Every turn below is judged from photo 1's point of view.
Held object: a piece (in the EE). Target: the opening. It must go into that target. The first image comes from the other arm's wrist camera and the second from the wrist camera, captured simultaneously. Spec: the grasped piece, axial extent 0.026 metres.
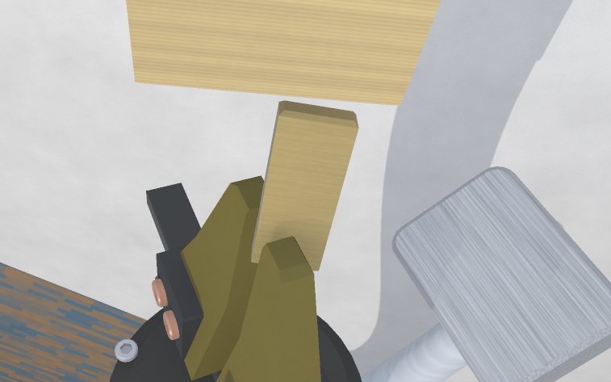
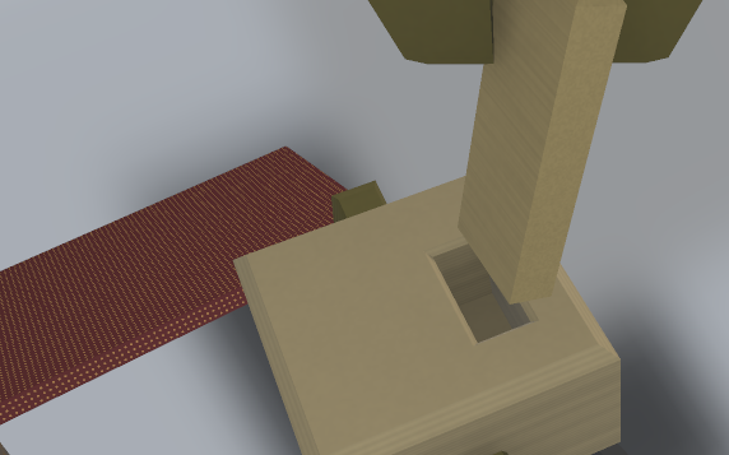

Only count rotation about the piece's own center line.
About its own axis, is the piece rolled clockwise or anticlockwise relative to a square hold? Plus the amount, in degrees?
27.0° clockwise
